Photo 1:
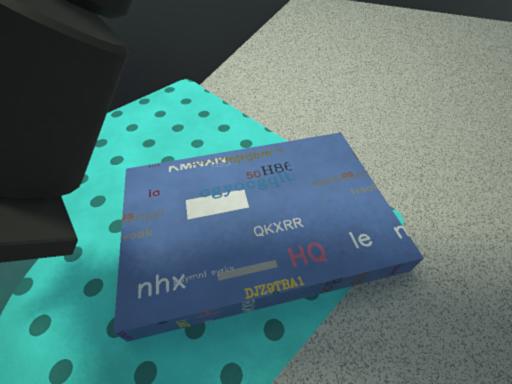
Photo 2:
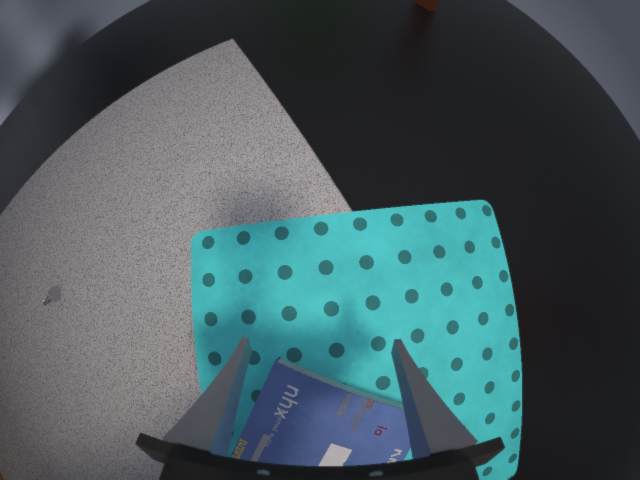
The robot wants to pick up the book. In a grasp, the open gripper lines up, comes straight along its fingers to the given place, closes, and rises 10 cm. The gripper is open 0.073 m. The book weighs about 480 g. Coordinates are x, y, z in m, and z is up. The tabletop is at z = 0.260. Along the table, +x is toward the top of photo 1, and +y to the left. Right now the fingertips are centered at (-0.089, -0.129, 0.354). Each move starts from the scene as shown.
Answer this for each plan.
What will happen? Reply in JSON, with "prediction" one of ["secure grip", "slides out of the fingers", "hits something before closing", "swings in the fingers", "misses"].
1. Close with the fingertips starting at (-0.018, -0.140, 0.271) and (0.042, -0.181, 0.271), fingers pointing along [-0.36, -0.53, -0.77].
{"prediction": "slides out of the fingers"}
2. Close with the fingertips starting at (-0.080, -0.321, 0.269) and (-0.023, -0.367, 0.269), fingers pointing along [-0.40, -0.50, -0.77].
{"prediction": "hits something before closing"}
